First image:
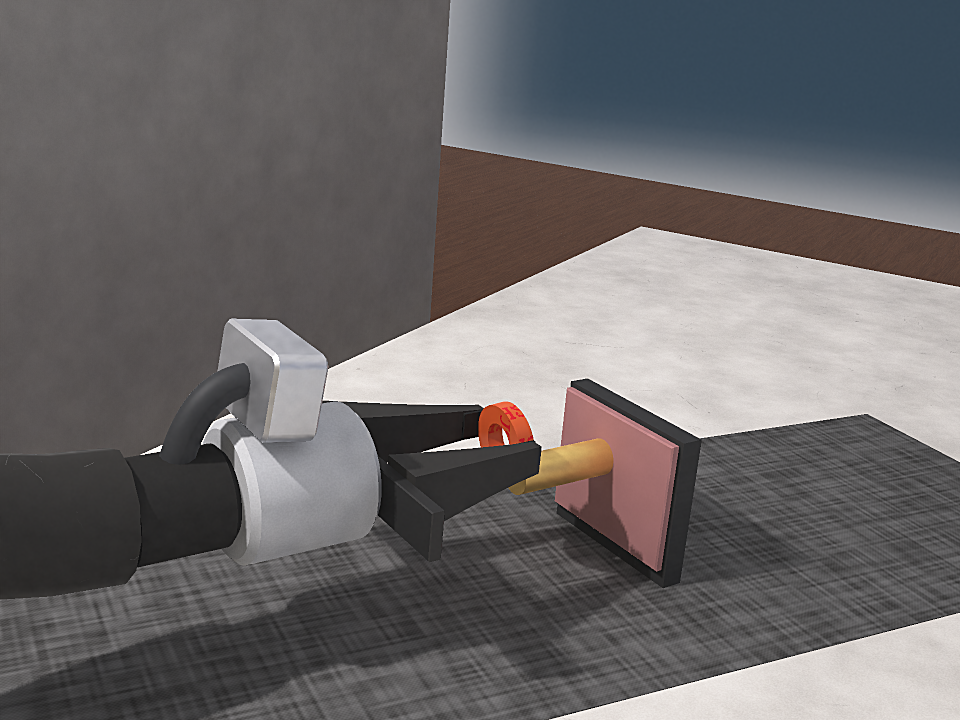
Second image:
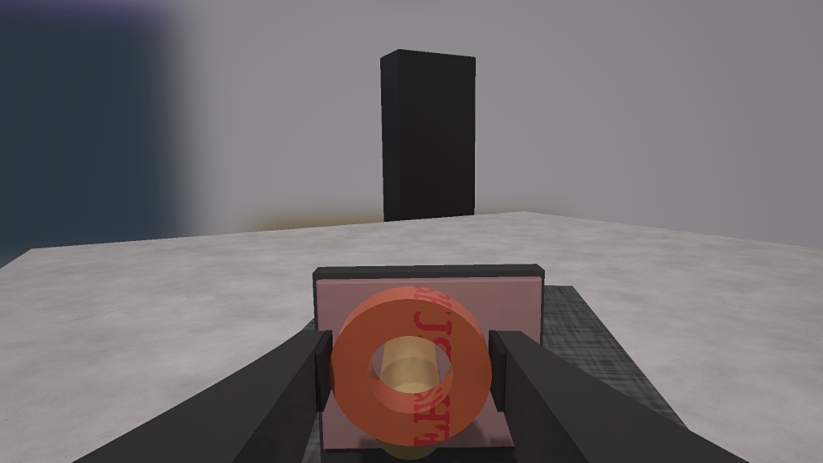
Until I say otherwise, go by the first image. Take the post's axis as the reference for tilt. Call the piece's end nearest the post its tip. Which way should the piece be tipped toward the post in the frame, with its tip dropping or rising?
dropping

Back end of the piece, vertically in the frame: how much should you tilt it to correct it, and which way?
3°, up

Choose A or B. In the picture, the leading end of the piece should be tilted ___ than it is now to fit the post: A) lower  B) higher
A

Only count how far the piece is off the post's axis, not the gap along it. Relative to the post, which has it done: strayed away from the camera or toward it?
toward

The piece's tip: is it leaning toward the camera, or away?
toward

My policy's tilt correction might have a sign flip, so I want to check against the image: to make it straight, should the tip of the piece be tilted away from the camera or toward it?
The tip should be tilted away from the camera.

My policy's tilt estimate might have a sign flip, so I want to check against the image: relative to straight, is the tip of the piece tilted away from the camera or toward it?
The tip is tilted toward the camera.

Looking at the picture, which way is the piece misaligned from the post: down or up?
Up
